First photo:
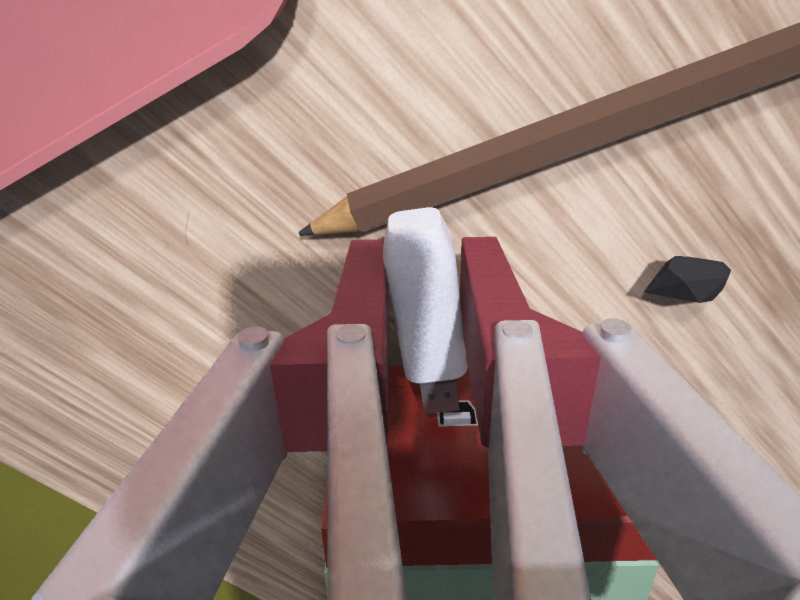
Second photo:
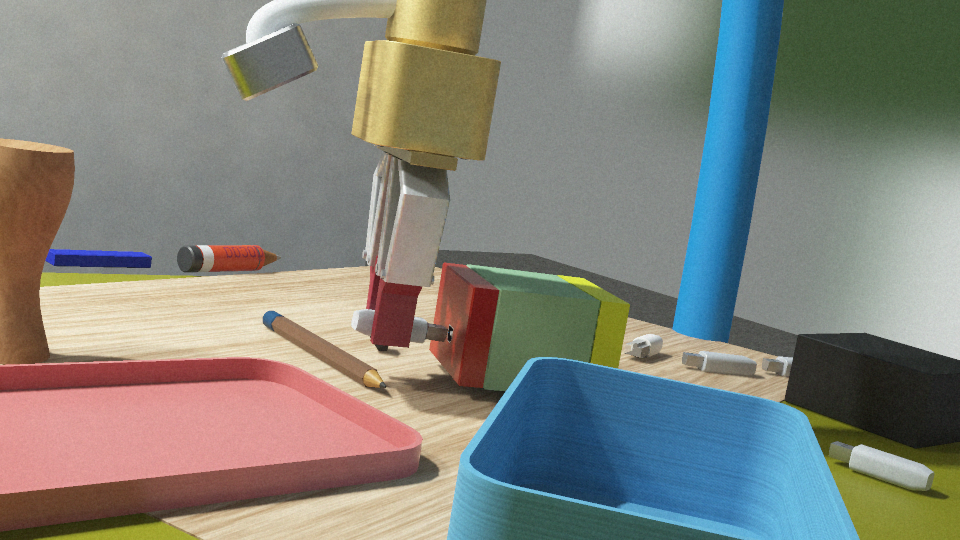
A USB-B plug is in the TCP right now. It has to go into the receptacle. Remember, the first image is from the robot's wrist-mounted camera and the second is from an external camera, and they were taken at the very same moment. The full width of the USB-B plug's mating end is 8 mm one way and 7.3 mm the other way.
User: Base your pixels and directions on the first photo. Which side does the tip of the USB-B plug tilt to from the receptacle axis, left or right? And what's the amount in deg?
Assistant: 7° right
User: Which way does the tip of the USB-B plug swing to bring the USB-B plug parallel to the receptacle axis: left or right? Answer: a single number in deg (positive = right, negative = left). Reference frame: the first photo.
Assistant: -7
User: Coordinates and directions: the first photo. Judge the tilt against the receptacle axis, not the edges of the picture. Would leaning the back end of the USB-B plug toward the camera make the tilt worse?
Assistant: Yes
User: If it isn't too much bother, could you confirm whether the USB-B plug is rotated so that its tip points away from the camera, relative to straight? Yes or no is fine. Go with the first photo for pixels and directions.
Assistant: Yes
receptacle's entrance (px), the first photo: [456, 413]
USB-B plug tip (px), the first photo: [441, 401]
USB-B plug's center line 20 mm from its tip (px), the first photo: [431, 337]
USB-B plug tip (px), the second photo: [444, 334]
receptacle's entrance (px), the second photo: [450, 334]
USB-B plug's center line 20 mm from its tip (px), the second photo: [408, 328]
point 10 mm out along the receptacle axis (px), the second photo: [431, 332]
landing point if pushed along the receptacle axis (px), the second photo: [452, 334]
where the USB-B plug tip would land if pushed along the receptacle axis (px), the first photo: [440, 415]
